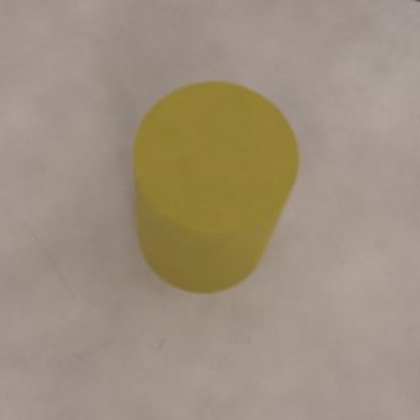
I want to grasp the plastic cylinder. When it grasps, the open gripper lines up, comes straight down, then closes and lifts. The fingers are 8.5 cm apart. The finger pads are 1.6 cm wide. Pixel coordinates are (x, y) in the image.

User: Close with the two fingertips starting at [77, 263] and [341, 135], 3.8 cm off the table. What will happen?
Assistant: It's held firmly, and lifts cleanly.
